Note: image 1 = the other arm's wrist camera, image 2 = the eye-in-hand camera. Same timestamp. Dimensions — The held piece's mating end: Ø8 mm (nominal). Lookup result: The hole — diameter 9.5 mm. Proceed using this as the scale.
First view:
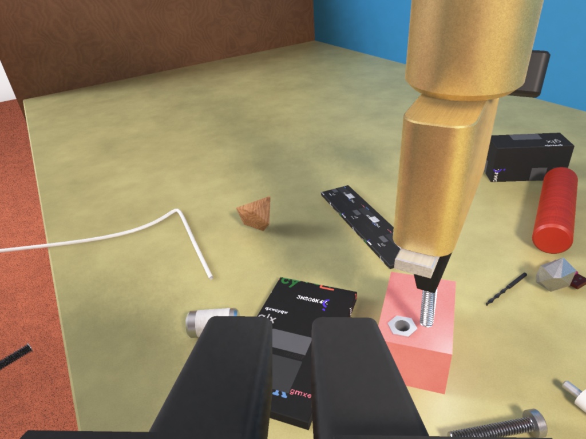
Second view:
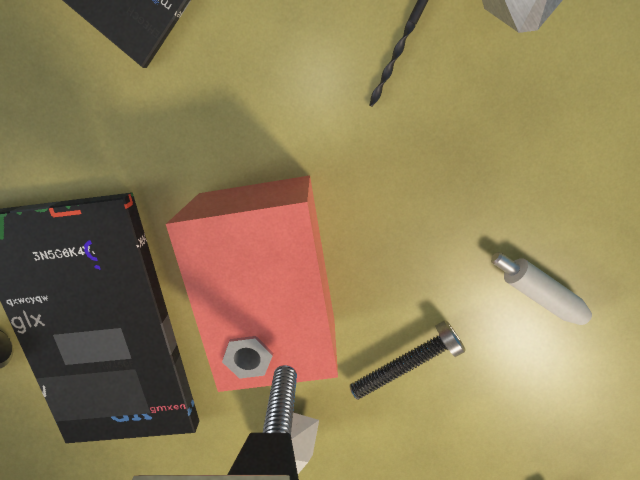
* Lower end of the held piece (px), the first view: (426, 322)
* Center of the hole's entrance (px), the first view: (402, 325)
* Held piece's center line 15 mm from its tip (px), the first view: (428, 304)
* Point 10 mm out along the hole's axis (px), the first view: (403, 314)
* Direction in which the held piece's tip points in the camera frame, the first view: [0.09, 0.83, 0.54]
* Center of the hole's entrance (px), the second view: (247, 359)
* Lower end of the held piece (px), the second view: (285, 374)
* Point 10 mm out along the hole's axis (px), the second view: (242, 378)
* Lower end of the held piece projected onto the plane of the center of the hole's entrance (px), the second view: (287, 358)
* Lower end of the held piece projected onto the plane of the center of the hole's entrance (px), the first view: (425, 332)
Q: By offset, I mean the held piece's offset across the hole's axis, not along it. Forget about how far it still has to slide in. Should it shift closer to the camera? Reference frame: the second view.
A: No
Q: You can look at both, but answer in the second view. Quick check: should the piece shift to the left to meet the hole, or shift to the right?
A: It should shift to the left.
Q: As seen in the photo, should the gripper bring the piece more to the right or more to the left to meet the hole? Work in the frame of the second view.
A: It should bring it more to the left.
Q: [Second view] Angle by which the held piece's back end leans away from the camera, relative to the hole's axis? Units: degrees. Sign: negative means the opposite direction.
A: 0
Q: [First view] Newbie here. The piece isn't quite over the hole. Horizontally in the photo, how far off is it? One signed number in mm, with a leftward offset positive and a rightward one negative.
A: -13.9 mm
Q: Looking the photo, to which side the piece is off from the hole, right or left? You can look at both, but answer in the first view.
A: Right
